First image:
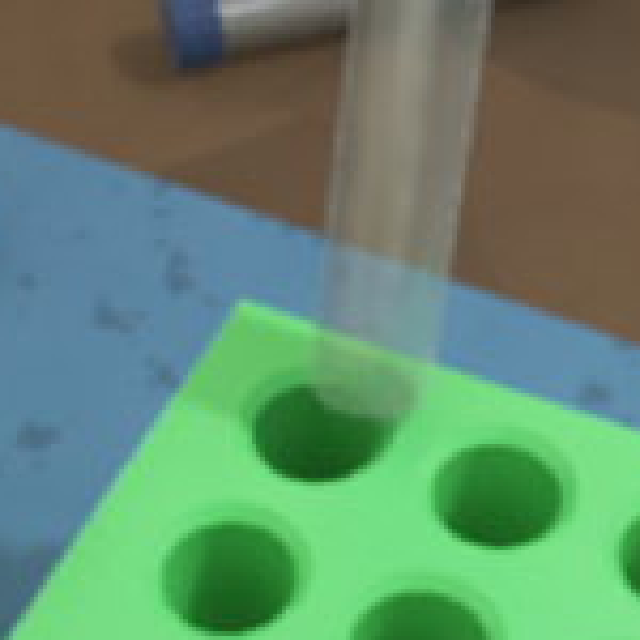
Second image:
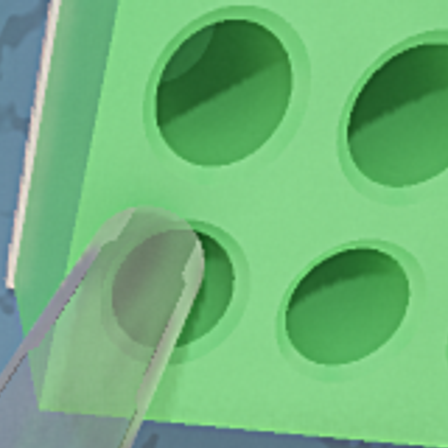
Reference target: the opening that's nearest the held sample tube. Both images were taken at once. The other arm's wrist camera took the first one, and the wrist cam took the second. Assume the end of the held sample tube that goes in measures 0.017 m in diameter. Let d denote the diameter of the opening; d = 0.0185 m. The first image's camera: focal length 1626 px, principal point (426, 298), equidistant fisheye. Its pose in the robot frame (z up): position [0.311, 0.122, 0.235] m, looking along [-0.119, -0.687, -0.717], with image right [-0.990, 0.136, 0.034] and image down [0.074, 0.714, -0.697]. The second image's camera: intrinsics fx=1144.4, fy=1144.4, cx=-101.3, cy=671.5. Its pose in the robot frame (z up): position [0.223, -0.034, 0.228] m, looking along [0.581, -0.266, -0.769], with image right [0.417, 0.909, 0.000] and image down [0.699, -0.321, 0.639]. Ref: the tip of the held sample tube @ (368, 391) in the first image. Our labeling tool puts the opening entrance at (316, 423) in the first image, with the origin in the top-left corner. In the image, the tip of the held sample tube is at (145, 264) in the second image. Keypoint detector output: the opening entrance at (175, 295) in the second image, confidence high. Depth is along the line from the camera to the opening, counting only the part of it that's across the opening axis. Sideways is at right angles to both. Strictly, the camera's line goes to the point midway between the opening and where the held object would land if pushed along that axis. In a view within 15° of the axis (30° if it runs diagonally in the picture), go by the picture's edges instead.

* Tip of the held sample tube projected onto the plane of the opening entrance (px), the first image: (368, 404)

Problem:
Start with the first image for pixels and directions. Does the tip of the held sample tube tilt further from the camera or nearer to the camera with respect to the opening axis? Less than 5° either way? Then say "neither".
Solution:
Nearer

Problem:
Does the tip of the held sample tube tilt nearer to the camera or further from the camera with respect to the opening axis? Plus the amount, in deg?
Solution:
Nearer, 19°
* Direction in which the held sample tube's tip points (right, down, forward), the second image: [0.34, -0.60, 0.73]

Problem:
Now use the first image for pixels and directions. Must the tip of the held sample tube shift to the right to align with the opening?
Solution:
No

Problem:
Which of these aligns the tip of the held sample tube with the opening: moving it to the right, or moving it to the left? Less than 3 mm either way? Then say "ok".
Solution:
Left
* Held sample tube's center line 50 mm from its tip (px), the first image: (414, 54)

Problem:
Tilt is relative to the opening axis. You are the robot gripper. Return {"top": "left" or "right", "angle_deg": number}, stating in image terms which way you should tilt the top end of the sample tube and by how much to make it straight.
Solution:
{"top": "left", "angle_deg": 7}

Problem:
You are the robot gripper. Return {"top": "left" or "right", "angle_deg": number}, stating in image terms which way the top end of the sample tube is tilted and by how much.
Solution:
{"top": "right", "angle_deg": 7}
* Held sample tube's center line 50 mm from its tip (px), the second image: (64, 413)
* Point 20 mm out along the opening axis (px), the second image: (202, 352)

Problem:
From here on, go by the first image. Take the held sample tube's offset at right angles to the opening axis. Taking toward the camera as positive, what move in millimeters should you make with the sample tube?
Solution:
3.5 mm

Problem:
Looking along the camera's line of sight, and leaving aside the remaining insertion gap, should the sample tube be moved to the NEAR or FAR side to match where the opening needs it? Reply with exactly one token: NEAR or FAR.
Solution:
NEAR
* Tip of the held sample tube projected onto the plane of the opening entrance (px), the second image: (142, 257)

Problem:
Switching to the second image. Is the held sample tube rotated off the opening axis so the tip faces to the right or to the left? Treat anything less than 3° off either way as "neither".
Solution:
Right
